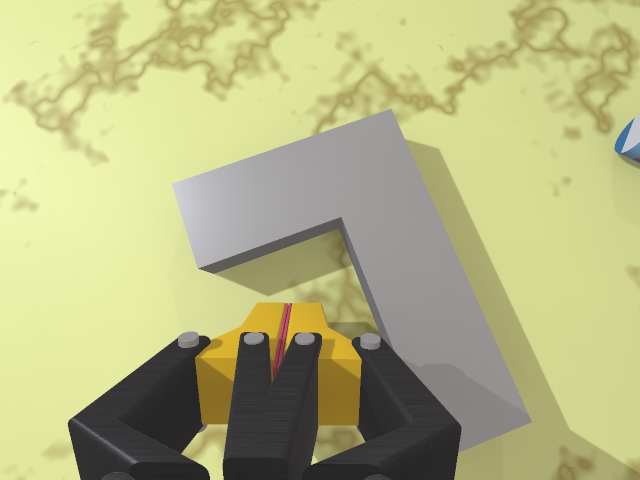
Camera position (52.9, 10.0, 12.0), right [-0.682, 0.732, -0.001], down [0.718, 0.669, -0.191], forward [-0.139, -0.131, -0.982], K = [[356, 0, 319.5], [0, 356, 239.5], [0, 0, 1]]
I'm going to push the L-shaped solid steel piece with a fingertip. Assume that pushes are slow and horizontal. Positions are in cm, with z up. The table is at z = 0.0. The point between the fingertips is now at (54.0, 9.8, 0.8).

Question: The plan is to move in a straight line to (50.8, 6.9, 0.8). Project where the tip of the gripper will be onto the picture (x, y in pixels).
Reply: (293, 194)

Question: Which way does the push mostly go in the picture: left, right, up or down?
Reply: up

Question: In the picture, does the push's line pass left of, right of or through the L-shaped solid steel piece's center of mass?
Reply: Left of it

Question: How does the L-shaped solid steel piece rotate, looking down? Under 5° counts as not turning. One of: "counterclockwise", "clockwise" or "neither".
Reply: clockwise

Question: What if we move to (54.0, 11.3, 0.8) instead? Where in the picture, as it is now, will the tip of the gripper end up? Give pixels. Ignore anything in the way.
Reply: (325, 364)
